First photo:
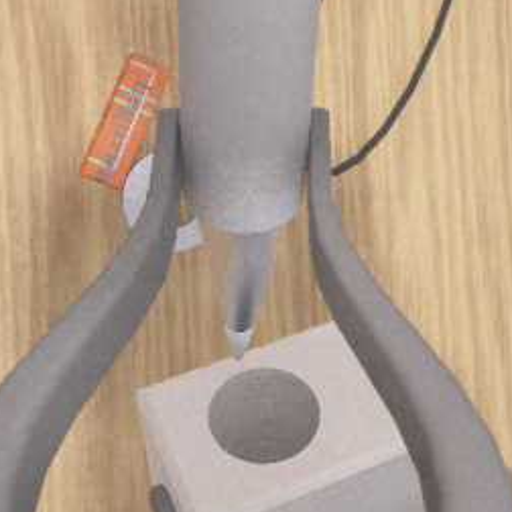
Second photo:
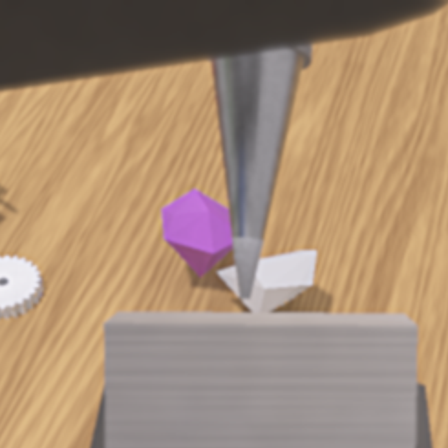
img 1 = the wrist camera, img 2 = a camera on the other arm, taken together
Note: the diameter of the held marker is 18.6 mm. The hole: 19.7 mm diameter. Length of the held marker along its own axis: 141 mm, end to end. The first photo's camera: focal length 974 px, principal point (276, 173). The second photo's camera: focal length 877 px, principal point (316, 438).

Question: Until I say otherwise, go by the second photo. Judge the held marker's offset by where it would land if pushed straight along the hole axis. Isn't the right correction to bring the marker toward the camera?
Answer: Yes

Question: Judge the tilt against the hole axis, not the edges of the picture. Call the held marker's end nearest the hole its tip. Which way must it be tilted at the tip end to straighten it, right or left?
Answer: right

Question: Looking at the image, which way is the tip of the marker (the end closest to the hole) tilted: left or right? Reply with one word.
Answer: left
